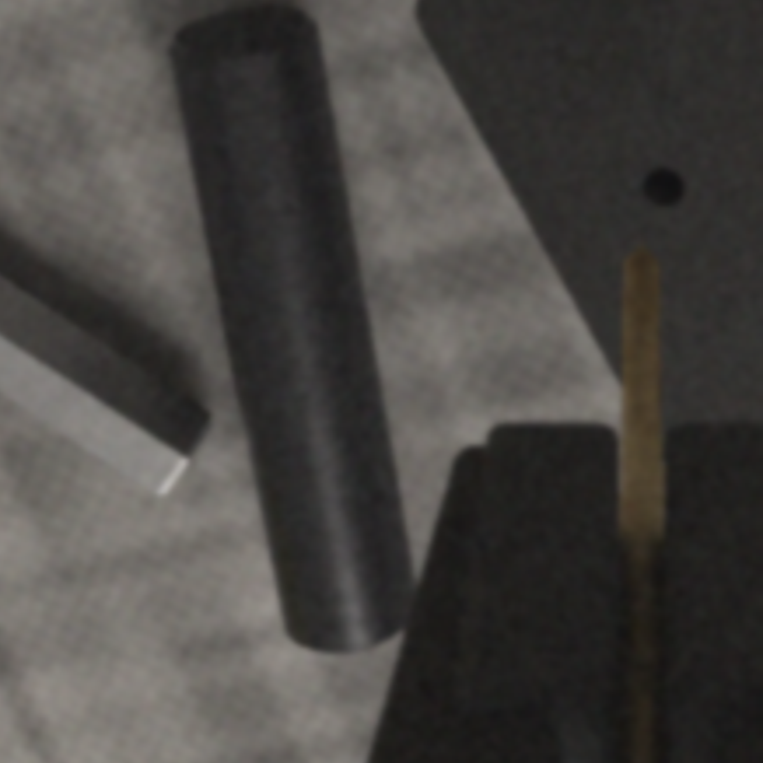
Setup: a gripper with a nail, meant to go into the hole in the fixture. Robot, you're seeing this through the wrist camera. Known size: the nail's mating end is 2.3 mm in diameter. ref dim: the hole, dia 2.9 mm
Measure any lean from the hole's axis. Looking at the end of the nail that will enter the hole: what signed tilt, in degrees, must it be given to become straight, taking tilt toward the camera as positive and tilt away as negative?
2°
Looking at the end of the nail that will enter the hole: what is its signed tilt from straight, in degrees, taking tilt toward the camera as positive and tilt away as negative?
-2°
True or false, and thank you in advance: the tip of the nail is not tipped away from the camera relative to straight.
False
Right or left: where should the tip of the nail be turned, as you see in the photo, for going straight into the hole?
right
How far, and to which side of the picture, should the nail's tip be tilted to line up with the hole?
7° to the right
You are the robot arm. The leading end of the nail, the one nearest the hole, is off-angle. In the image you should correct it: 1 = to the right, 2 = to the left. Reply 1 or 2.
1
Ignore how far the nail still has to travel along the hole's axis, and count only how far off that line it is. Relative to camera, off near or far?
Far
